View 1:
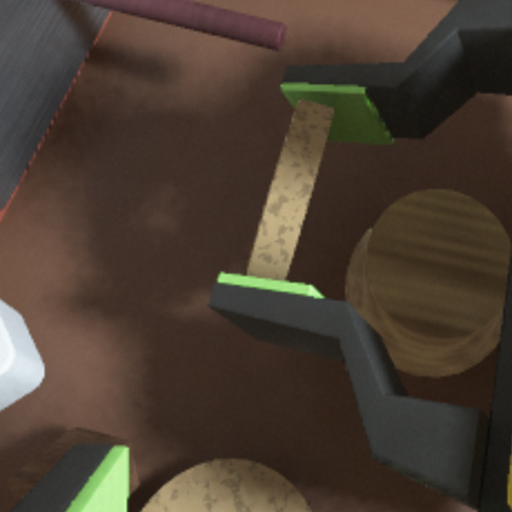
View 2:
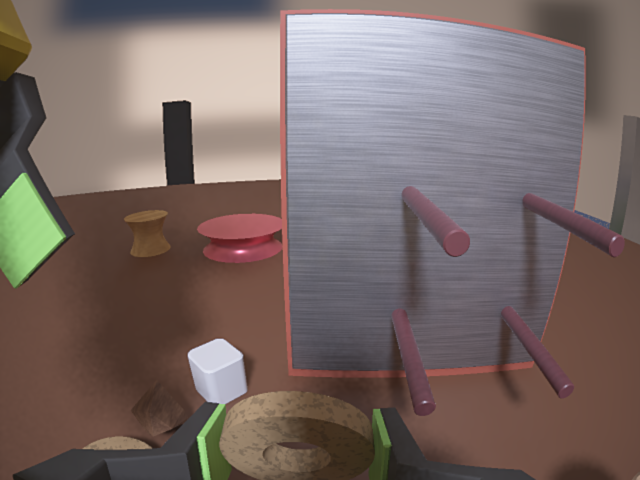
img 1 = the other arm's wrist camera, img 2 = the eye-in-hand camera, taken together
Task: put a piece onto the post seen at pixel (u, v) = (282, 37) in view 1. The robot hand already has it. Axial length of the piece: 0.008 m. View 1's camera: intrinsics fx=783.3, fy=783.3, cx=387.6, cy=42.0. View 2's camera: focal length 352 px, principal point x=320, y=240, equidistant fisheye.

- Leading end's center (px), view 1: x=271, y=191
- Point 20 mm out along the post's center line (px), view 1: x=365, y=57
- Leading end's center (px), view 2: x=298, y=434
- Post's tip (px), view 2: x=425, y=409
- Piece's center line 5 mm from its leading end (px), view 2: x=297, y=449
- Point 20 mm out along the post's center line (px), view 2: x=438, y=462
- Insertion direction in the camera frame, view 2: [0.05, -0.32, 0.95]
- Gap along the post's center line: 9.4 mm
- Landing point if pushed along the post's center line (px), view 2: x=301, y=410
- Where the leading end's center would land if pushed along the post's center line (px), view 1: x=228, y=180
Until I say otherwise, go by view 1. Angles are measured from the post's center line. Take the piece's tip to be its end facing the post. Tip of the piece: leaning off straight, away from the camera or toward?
Toward
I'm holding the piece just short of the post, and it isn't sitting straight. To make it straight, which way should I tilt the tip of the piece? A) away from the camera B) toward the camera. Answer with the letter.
A
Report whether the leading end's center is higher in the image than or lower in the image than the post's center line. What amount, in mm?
Lower, 33.0 mm
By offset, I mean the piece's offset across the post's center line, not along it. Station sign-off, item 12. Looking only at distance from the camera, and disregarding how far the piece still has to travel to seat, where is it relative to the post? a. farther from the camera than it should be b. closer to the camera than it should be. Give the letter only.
b
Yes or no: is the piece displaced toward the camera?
Yes
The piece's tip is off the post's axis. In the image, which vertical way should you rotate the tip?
Down
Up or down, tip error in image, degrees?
Up 2°
